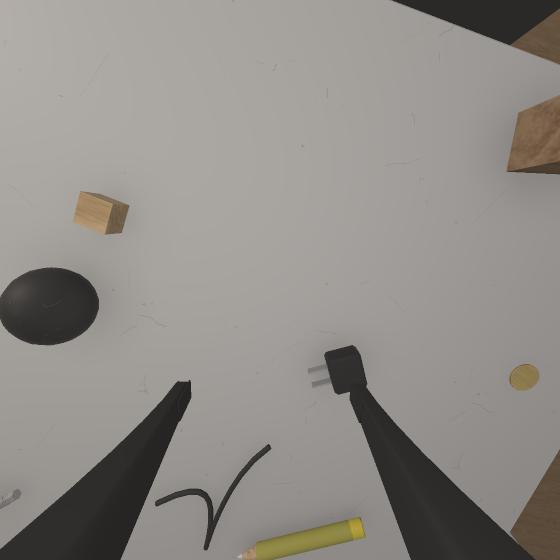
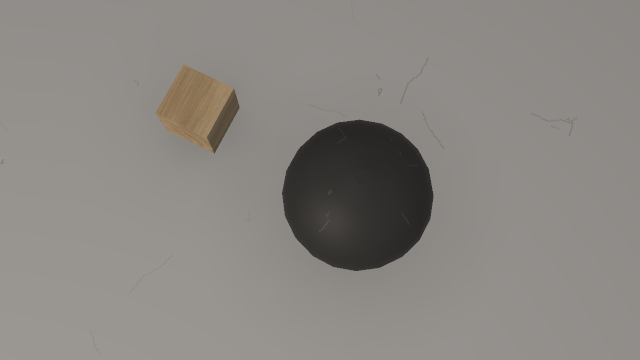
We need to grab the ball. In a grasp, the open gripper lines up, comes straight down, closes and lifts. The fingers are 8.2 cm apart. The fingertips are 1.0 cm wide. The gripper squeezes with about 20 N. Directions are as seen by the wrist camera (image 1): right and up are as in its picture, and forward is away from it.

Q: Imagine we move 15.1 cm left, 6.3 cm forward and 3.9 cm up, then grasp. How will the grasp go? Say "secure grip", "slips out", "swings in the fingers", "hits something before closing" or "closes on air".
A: secure grip

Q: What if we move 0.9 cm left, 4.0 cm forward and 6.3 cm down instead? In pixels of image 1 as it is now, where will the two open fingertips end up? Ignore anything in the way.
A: (197, 461) and (321, 462)

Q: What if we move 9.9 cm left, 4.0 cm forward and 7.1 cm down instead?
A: (60, 473) and (185, 474)

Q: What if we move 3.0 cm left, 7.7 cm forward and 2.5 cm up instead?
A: (183, 318) and (287, 320)

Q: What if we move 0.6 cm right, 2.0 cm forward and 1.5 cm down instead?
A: (212, 400) and (352, 401)

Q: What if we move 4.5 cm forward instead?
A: (212, 362) and (333, 364)

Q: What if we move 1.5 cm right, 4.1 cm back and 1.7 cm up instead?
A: (195, 386) and (416, 389)

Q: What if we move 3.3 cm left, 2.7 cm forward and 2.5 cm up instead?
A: (151, 329) and (285, 332)
